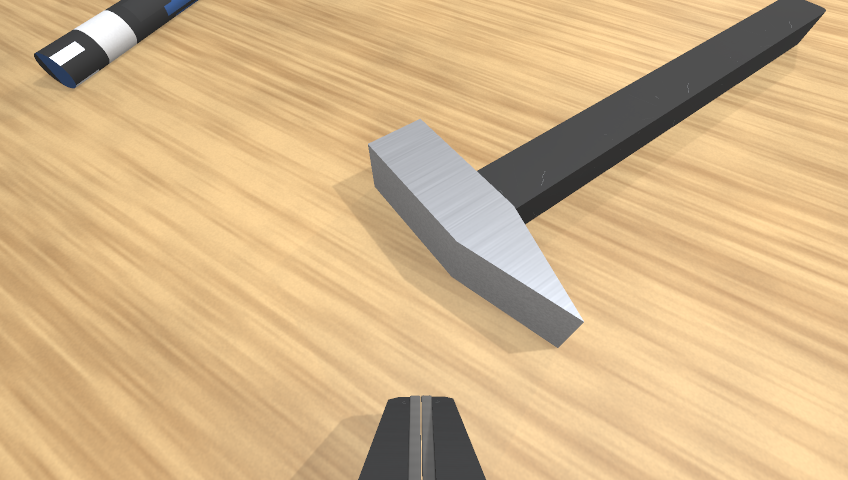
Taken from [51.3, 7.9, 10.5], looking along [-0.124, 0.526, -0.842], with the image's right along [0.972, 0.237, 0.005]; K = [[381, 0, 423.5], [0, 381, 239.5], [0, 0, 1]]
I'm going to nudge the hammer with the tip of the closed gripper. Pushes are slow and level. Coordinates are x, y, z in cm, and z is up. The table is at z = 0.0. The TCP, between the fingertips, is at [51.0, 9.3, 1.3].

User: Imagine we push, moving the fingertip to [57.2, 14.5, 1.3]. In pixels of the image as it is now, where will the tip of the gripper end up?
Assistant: [687, 266]

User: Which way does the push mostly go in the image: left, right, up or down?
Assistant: right

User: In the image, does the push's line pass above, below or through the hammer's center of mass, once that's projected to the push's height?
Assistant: Below it

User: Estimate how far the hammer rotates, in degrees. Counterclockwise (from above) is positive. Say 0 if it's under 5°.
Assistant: 17
